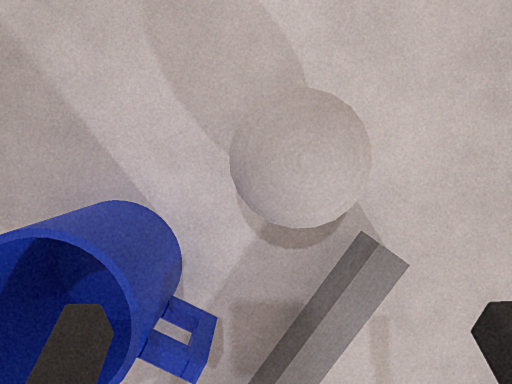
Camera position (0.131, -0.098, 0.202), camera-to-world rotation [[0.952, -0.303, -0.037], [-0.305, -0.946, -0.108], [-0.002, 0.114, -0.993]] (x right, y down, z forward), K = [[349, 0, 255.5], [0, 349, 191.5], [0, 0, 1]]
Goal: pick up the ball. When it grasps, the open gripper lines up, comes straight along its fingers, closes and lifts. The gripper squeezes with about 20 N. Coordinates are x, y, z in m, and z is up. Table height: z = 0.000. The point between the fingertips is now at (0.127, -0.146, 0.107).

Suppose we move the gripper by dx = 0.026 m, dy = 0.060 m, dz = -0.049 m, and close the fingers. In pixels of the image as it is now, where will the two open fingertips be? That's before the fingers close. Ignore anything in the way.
(169, 107) and (430, 105)

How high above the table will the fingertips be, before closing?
0.058 m

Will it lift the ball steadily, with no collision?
No

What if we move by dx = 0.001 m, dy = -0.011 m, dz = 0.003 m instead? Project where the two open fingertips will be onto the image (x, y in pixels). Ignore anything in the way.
(122, 357) and (497, 355)

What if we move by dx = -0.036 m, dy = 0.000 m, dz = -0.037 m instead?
(63, 300) and (329, 298)

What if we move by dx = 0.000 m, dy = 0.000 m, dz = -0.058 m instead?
(163, 257) and (396, 255)

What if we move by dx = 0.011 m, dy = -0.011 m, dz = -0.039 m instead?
(185, 290) and (448, 288)

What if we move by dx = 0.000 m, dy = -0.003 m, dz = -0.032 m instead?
(146, 285) and (426, 283)

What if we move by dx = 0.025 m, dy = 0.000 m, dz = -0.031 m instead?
(207, 259) and (489, 257)
